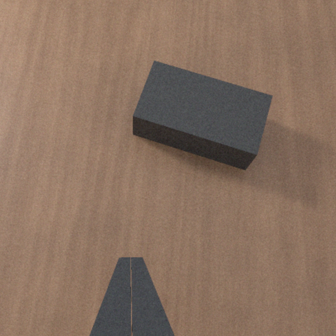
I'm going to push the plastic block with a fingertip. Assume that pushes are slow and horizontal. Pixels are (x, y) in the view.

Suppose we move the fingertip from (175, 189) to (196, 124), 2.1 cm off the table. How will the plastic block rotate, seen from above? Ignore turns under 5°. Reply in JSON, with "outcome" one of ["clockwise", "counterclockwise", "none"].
{"outcome": "none"}
